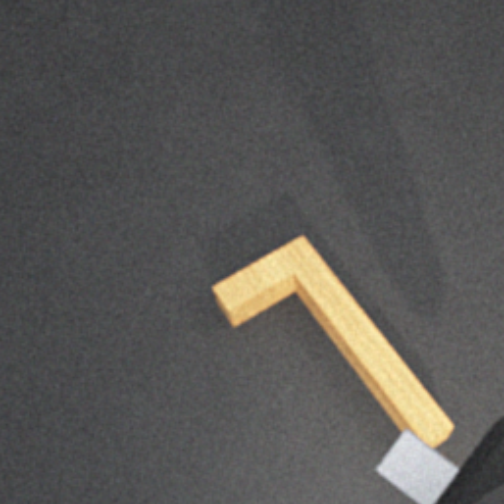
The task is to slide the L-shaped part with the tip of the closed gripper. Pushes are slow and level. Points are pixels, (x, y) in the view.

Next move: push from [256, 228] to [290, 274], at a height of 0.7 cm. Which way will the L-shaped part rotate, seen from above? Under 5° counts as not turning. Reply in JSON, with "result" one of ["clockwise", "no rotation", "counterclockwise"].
{"result": "no rotation"}
